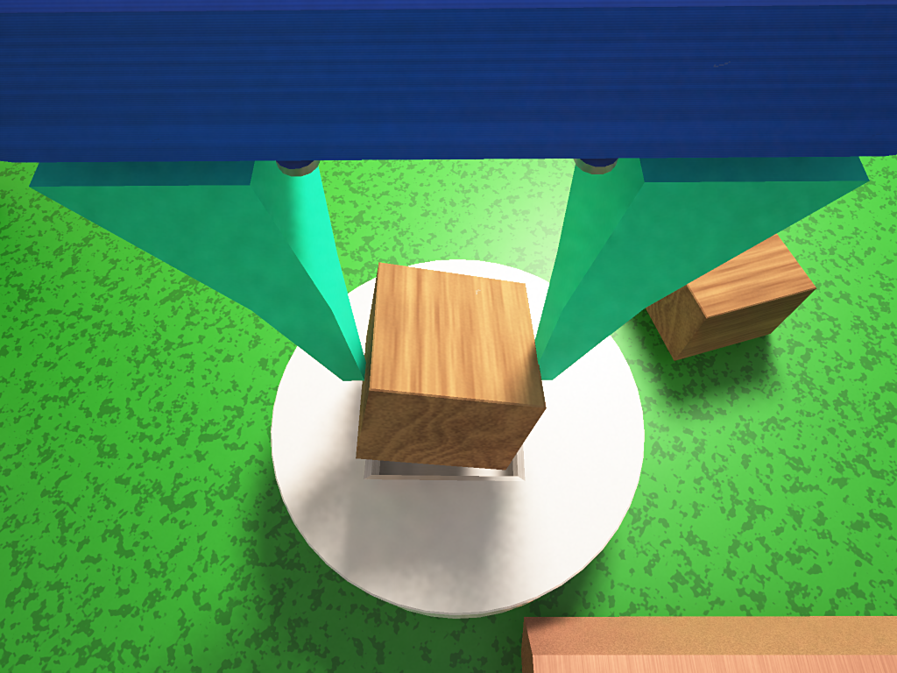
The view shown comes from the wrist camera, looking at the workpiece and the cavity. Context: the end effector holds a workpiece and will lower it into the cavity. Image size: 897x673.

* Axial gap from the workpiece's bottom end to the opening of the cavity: 11.6 mm
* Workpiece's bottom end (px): [431, 401]
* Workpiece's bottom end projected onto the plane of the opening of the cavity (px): [433, 413]
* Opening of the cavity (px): [445, 404]

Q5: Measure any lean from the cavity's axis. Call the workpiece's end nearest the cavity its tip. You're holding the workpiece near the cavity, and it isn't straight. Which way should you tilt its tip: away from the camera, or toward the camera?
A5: away

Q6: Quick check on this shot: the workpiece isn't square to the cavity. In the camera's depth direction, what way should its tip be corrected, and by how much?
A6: Away from the camera, 10°

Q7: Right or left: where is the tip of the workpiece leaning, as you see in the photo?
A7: left

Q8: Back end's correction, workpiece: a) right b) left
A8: b

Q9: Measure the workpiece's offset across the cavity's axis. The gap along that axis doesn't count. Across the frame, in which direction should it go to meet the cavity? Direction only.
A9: right

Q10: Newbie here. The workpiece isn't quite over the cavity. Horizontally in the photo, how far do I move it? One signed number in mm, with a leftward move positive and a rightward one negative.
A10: -4.5 mm

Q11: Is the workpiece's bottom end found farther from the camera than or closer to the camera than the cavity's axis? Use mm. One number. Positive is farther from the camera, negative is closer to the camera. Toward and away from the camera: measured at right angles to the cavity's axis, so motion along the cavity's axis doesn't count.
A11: -2.8

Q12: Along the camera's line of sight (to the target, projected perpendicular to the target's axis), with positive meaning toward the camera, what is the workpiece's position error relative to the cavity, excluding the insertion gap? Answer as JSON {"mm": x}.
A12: {"mm": 2.8}

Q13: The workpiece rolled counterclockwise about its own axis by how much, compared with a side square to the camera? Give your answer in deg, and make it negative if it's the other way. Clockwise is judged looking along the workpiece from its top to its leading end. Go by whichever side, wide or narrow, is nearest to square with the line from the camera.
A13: 17

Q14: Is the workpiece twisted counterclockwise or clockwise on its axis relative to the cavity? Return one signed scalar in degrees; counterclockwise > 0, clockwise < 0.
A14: 1

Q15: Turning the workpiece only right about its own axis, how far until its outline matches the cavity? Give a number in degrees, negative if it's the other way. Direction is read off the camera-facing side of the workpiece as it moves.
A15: -1
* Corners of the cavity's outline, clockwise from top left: [381, 343], [512, 343], [518, 474], [370, 473]
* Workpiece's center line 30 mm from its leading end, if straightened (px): [425, 359]
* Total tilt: 18 degrees
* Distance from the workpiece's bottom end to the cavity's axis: 5.3 mm
